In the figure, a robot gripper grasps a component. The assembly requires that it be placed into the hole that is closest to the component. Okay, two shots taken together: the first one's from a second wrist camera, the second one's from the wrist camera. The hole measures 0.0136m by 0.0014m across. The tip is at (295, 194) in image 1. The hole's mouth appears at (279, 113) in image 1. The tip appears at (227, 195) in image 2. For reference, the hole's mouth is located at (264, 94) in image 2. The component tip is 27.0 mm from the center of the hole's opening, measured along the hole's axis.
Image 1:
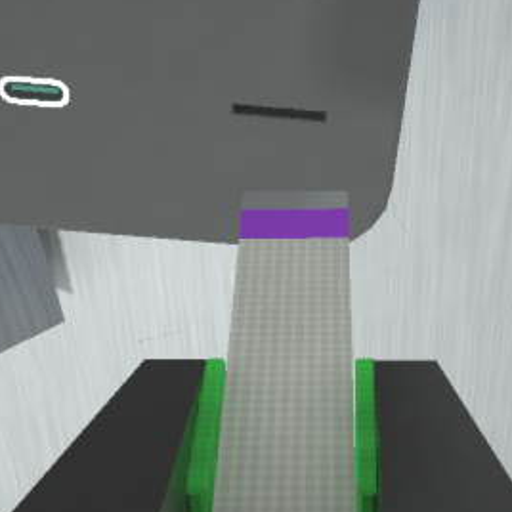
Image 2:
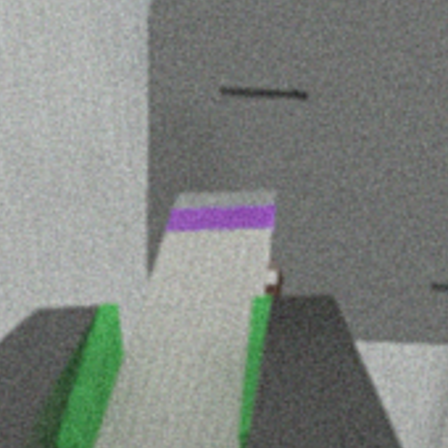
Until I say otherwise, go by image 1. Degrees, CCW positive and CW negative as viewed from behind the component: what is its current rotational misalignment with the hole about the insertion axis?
6°
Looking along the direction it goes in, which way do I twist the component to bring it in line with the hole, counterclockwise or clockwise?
Twist it 6° clockwise.
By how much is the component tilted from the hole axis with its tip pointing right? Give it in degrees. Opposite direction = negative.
-1
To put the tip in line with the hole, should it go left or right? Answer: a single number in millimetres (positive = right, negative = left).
-3.0
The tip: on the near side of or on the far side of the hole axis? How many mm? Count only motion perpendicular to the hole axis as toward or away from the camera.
2.7 mm to the near side
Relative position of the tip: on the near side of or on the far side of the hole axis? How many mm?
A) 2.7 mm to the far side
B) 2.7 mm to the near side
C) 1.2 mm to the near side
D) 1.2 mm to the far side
B
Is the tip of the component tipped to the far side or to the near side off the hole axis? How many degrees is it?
2° to the near side
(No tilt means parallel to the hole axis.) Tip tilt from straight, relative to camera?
2° toward the camera.
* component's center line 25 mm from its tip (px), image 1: (291, 320)
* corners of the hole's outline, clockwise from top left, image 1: (232, 104), (326, 113), (325, 122), (232, 113)
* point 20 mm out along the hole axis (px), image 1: (272, 182)
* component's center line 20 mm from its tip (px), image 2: (208, 275)
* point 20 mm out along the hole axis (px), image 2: (254, 153)
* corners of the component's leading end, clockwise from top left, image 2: (177, 194), (276, 190), (277, 196), (178, 200)
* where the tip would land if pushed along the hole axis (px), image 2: (244, 109)
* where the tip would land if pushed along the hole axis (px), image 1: (301, 97)
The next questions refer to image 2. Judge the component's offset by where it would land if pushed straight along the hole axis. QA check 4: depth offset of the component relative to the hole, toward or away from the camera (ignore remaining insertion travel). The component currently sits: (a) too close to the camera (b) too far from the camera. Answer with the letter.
b
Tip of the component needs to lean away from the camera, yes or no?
No
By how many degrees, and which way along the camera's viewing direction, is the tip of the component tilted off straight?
2° away from the camera
